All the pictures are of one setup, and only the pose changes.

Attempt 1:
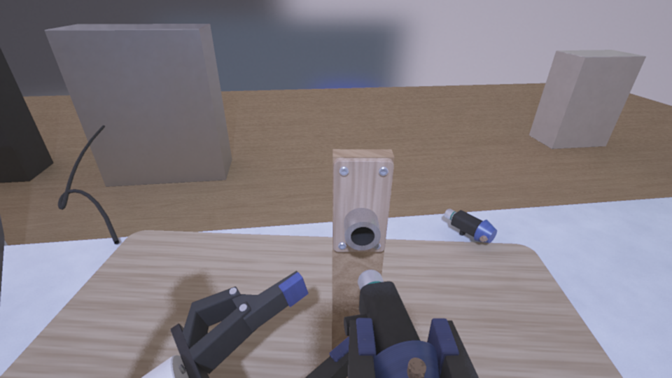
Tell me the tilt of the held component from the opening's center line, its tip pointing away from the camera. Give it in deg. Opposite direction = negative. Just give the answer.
-1.9
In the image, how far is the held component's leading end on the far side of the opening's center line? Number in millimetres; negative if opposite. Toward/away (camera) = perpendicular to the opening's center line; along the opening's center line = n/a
2
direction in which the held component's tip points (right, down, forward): [-0.20, -0.51, 0.84]

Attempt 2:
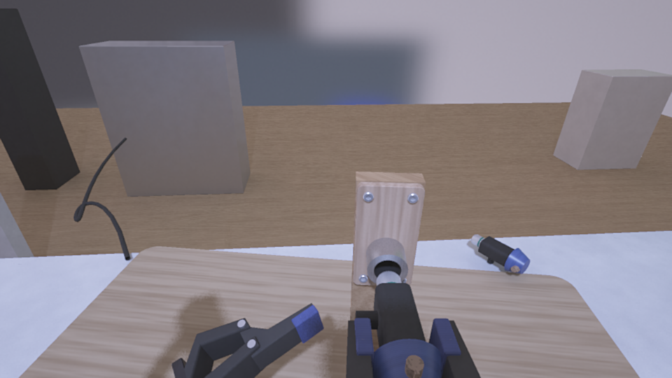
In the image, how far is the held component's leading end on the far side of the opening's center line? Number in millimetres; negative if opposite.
3
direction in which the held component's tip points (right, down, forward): [-0.01, -0.47, 0.88]
